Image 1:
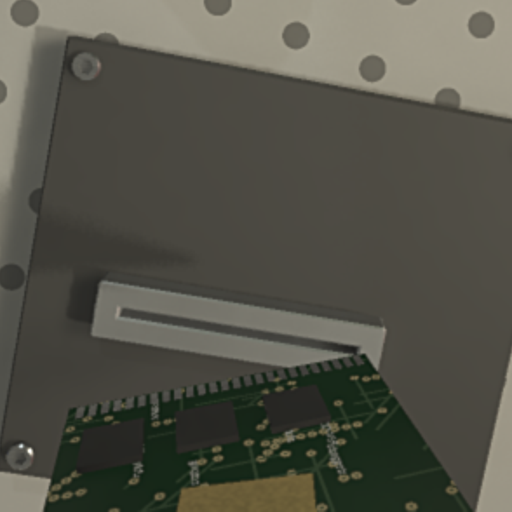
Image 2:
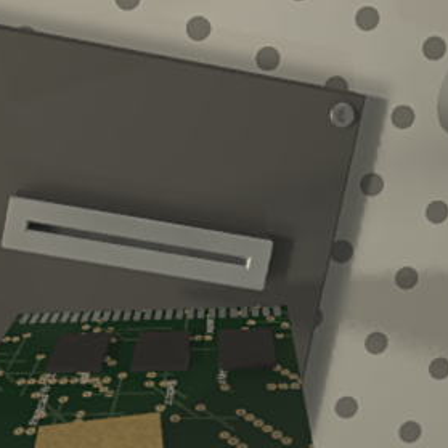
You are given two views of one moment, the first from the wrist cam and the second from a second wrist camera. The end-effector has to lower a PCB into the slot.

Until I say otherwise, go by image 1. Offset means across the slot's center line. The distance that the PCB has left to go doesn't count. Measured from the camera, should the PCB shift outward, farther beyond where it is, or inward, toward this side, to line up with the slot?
Outward
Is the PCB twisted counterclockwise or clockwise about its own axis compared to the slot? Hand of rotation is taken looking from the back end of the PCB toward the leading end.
Counterclockwise
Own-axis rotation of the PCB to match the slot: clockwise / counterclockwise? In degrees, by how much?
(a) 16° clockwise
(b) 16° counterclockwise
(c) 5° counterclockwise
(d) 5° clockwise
a
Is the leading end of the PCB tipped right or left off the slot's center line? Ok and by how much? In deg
9° left
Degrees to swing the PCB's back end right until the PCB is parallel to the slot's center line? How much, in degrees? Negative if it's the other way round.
-9
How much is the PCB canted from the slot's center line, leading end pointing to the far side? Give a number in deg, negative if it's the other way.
3
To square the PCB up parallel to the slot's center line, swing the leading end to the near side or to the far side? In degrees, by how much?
3° to the near side
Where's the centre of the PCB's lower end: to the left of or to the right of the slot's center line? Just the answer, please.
Left
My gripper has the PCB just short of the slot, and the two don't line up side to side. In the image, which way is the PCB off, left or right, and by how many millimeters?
Left, 1.8 mm
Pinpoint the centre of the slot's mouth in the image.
(239, 332)
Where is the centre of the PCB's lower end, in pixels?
(223, 383)
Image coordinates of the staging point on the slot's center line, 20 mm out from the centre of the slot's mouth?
(234, 378)
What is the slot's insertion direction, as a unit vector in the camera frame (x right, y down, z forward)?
[-0.05, -0.09, 0.99]
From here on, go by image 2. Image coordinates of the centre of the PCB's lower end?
(149, 313)
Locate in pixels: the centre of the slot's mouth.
(139, 245)
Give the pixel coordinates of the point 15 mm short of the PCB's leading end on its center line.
(139, 357)
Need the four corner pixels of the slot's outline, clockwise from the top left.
(30, 222), (247, 259), (245, 267), (28, 230)
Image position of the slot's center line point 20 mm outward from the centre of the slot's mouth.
(141, 281)
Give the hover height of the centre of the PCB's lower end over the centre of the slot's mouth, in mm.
27.5
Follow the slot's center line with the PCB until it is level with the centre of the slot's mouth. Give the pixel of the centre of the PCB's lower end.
(145, 257)
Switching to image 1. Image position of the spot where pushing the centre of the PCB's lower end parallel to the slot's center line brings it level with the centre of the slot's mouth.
(233, 319)
